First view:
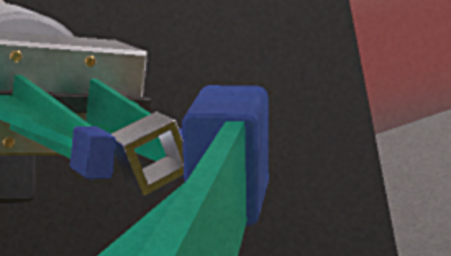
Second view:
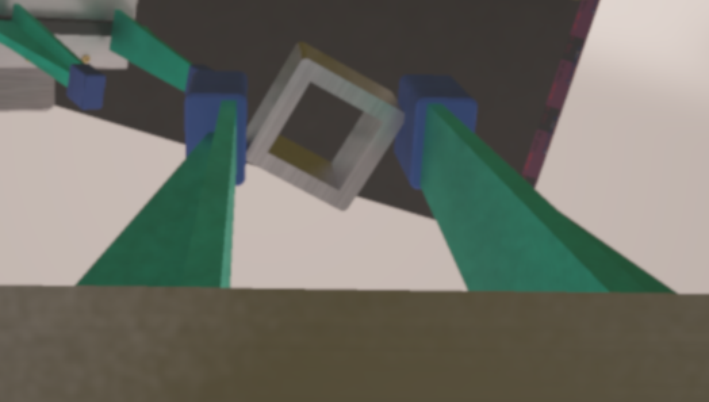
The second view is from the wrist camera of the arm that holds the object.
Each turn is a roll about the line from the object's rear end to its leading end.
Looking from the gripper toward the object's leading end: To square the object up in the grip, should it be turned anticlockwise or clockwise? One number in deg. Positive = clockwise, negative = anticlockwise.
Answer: -28
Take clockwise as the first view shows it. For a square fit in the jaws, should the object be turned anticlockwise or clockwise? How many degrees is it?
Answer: 28 degrees clockwise
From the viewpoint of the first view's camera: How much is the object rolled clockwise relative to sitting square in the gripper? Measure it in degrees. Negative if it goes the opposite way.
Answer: -28
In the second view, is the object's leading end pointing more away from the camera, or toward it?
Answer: away
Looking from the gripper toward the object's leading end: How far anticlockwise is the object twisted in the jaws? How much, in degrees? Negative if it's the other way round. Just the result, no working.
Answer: -28
